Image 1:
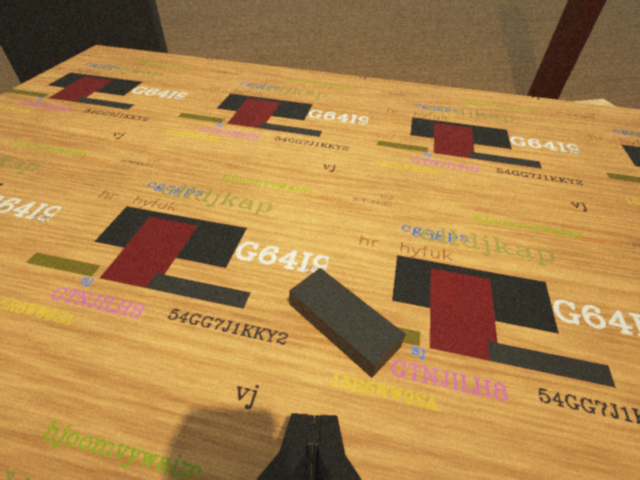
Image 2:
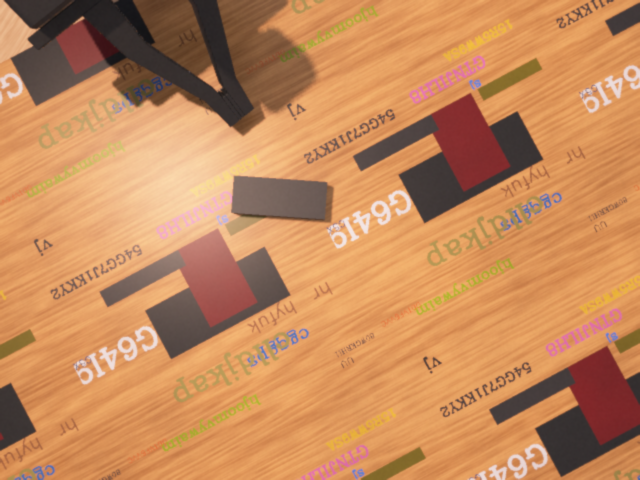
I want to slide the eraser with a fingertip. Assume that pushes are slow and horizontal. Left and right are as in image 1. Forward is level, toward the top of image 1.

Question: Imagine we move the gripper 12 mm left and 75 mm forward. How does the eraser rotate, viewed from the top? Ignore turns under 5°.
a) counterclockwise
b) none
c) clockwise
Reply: c

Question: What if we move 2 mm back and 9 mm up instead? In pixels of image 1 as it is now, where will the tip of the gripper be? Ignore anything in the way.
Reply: (313, 432)

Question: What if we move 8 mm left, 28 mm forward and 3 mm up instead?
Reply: (294, 360)
